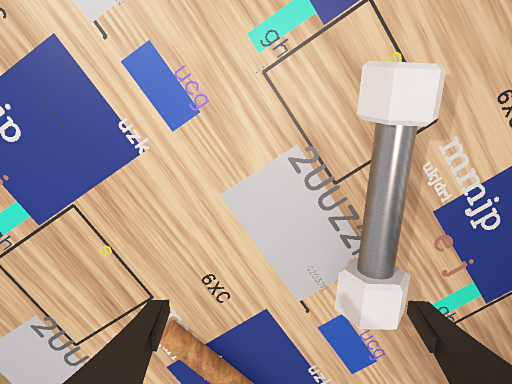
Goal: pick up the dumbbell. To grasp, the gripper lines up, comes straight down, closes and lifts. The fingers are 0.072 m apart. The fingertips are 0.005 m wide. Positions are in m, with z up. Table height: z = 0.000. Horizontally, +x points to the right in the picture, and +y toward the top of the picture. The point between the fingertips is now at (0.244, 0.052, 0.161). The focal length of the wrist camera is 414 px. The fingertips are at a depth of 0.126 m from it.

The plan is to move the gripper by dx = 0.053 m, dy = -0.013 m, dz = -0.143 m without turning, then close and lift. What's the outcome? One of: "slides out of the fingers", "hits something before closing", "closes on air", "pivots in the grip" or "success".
success

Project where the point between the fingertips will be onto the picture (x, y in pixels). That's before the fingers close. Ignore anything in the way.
(354, 198)

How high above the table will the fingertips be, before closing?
0.018 m
